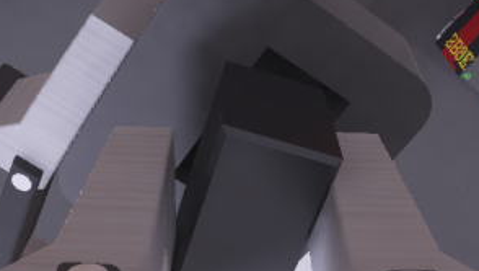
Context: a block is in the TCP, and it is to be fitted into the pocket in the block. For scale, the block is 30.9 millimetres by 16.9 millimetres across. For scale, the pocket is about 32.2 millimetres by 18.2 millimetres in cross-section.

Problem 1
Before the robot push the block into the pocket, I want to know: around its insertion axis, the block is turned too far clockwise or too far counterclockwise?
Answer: Too far counterclockwise

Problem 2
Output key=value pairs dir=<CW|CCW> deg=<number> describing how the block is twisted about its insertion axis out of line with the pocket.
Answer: dir=CCW deg=17

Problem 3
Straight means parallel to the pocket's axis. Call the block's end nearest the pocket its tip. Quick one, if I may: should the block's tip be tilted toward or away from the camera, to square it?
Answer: Toward

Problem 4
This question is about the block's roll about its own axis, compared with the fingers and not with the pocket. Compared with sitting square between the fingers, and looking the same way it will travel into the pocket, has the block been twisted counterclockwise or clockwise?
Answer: clockwise

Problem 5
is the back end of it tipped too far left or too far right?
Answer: right

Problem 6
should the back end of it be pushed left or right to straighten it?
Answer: left

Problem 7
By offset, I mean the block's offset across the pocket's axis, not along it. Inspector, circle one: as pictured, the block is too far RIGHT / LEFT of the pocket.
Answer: Left

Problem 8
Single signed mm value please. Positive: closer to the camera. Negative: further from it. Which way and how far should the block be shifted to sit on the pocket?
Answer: -1
